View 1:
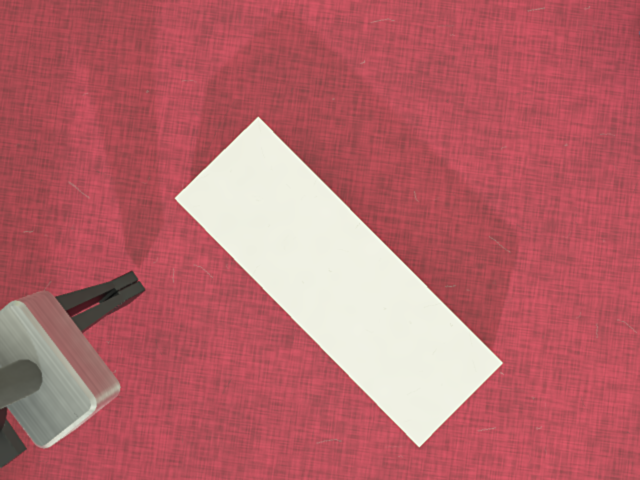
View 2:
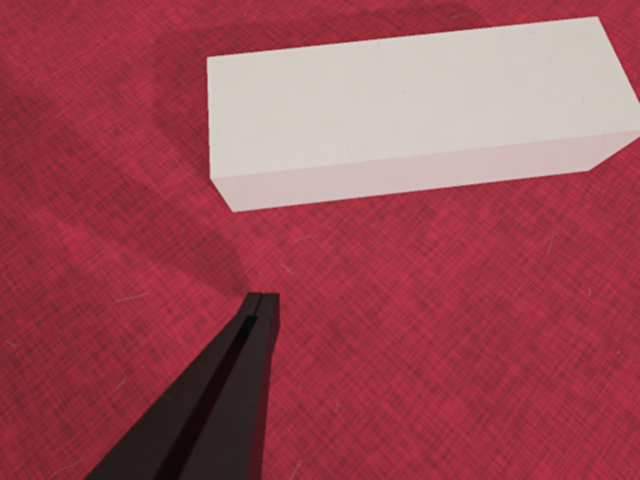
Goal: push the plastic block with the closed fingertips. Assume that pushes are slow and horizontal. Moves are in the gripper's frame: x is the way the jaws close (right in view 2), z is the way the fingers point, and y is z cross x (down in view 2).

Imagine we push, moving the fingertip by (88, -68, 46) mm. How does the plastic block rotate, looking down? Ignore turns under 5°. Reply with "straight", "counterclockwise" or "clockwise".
counterclockwise

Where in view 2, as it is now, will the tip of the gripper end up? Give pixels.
(455, 148)

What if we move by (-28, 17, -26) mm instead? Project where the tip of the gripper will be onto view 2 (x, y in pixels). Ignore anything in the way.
(177, 382)

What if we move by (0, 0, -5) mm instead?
(261, 317)

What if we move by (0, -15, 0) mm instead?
(263, 278)

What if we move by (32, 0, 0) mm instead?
(339, 313)
